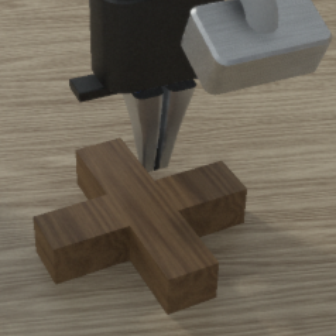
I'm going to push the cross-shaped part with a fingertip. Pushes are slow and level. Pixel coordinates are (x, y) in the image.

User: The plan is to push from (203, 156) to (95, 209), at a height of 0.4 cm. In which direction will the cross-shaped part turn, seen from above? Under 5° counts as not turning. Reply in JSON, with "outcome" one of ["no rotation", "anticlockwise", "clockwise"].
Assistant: {"outcome": "anticlockwise"}
